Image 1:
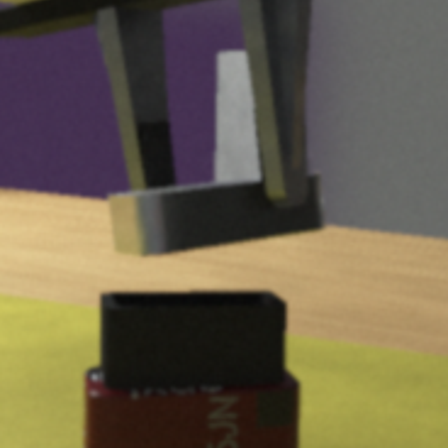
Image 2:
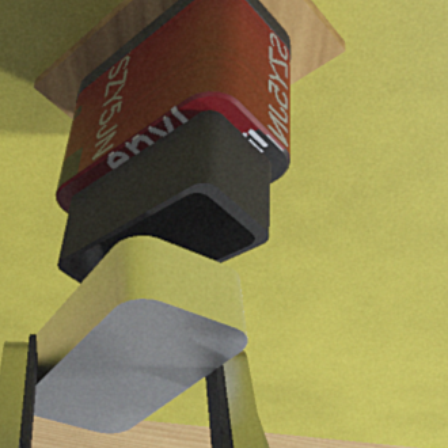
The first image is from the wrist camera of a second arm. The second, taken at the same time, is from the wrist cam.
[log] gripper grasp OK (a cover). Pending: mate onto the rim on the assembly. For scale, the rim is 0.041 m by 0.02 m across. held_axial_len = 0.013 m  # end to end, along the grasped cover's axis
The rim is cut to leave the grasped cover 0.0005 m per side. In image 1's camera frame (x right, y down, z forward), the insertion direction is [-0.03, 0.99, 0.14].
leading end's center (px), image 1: [221, 240]
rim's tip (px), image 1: [193, 298]
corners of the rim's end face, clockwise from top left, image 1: [99, 292], [270, 289], [290, 305], [105, 308]
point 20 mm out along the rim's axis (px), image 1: [194, 211]
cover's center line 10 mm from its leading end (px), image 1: [217, 196]
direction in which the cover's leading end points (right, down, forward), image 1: [0.10, 0.99, 0.11]
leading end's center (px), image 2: [123, 318]
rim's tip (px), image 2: [155, 252]
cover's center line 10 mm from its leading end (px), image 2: [123, 363]
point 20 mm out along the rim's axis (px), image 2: [145, 340]
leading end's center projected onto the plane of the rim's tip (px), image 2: [131, 263]
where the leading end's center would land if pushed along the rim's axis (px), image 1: [220, 298]
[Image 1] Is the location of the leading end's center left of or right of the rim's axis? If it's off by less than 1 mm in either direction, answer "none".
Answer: right
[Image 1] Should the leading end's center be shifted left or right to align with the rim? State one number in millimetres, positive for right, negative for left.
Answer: -6
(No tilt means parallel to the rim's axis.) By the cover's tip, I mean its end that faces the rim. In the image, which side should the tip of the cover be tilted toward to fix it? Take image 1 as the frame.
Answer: Left
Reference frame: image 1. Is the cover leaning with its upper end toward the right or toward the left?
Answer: Its upper end is leaning toward the left.
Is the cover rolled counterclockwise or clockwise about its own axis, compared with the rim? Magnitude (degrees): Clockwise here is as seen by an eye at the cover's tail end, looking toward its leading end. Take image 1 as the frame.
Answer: 14 degrees counterclockwise
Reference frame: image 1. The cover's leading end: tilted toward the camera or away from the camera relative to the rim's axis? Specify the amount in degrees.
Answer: 2 degrees toward
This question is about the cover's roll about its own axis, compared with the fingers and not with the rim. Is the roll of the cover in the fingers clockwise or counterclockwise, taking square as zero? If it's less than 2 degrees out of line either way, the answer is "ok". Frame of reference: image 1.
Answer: clockwise
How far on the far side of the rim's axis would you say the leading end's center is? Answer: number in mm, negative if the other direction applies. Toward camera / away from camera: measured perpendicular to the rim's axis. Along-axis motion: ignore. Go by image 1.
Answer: 1
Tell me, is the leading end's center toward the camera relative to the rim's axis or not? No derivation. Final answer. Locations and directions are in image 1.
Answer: no
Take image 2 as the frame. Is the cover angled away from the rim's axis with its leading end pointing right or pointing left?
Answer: left
